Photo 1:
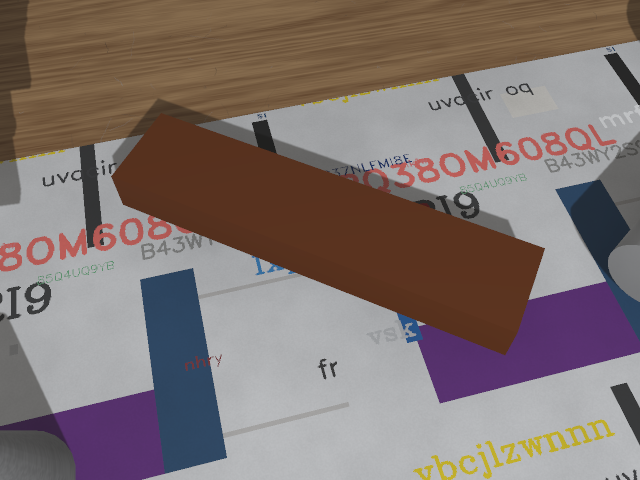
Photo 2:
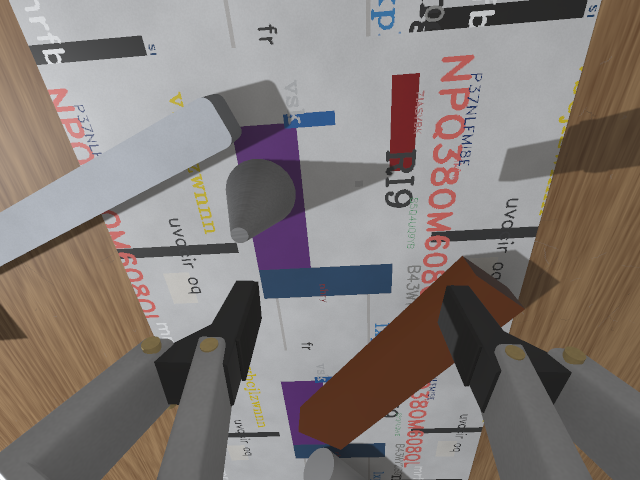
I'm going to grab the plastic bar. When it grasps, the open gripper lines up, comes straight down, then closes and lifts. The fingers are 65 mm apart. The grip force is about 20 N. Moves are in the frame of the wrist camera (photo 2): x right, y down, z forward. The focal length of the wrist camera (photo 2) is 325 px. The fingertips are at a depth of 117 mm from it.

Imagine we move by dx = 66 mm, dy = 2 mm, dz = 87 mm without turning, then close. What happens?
A finger hits the plastic bar on the way in.

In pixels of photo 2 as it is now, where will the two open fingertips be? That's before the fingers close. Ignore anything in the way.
(391, 277) and (495, 280)

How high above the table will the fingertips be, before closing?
14 mm

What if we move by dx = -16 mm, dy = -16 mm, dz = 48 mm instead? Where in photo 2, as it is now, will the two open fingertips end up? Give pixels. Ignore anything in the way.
(246, 251) and (375, 254)

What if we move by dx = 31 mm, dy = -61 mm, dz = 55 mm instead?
(337, 165) and (460, 167)

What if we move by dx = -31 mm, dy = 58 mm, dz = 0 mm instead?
(173, 459) and (353, 465)

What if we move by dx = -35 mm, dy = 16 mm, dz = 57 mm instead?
(214, 309) and (335, 312)

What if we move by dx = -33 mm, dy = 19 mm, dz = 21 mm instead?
(192, 335) and (345, 339)

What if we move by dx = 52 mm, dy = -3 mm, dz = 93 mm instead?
(367, 269) and (468, 271)

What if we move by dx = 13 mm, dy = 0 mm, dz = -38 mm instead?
(283, 329) and (552, 335)

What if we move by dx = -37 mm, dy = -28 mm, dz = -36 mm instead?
(85, 214) and (346, 220)
